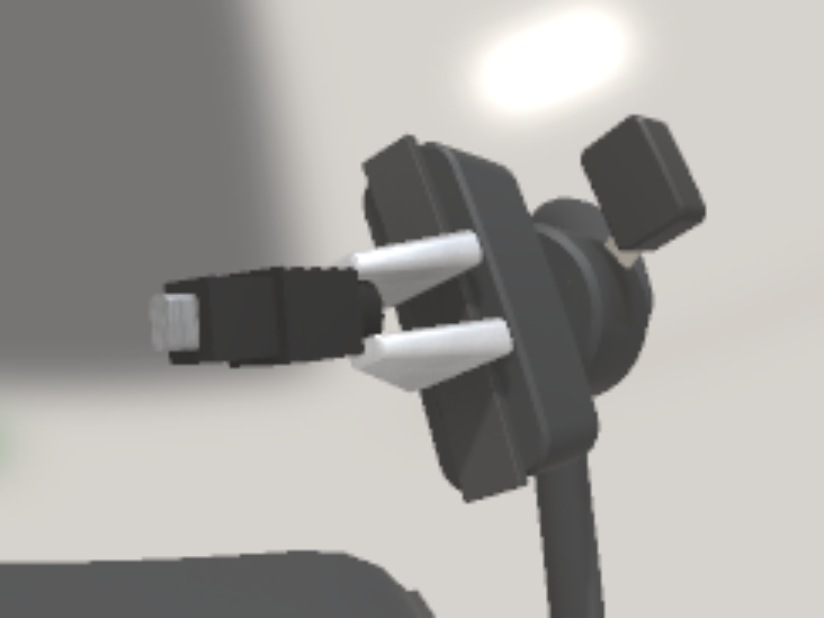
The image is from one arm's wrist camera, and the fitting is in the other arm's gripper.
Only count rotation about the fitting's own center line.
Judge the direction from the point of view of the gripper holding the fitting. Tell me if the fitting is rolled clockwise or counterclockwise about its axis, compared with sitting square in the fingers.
Counterclockwise

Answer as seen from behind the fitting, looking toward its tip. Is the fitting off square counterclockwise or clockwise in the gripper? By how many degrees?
17° counterclockwise

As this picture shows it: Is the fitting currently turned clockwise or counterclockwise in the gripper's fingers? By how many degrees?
17° clockwise

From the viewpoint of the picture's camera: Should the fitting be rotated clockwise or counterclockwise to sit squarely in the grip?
Counterclockwise
